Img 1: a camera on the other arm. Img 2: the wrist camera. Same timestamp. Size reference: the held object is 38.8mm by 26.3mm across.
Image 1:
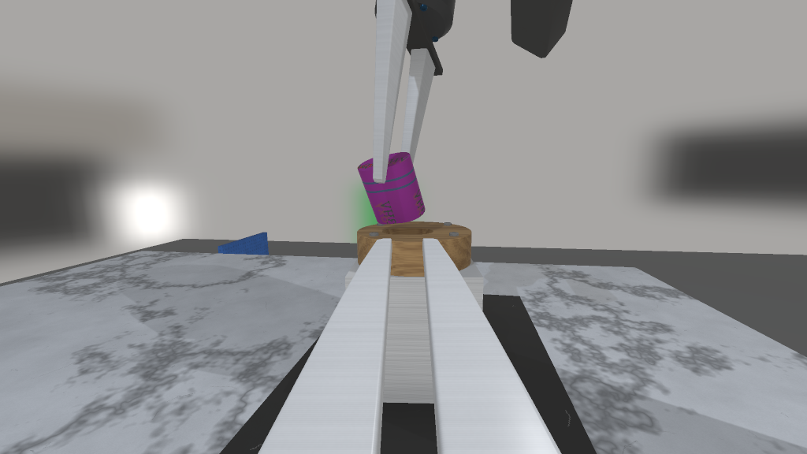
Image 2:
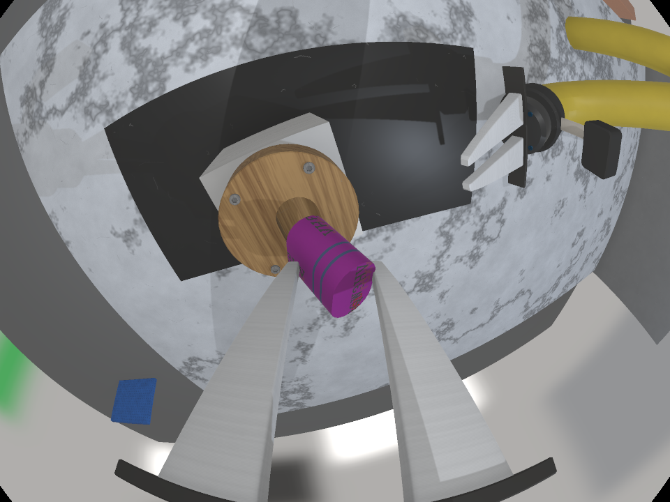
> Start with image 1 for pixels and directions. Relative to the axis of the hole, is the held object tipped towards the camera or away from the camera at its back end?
towards
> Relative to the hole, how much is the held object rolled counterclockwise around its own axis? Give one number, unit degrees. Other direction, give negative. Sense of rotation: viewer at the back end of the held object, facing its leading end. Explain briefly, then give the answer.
Across its leading end, its midline runs from (378, 216) to (424, 211)
Matched to the hole, that would run from (376, 220) to (425, 207)
So it's rolled about 17° clockwise
So: -17
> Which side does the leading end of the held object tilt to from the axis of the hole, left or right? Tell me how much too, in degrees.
15° right
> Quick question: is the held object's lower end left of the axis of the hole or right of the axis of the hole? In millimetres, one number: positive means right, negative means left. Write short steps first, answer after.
Leading end at (400, 214), hole at (407, 231)
Gap along the axis ≈ 13.1 mm
Pushed straight in, it lands at (400, 231)
Its miss has a component of 6.9 px left
Scale that way ≈ 1.31 px/mm
Offset = 6.9 / 1.31 = 5.3 mm
So: -5.3
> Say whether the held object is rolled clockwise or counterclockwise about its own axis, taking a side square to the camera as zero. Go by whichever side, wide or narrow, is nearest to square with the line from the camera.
clockwise
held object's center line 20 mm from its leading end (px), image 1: (392, 190)
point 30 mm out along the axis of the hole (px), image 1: (407, 191)
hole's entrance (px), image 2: (301, 225)
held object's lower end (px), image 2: (306, 243)
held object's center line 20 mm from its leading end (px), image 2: (326, 264)
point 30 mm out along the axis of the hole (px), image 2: (308, 253)
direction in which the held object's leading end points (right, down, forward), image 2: [-0.59, -0.57, 0.56]
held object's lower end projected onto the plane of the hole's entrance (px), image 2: (303, 232)
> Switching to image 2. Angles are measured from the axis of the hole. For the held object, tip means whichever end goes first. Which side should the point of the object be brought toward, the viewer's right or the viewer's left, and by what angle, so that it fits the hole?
The viewer's right, 23°
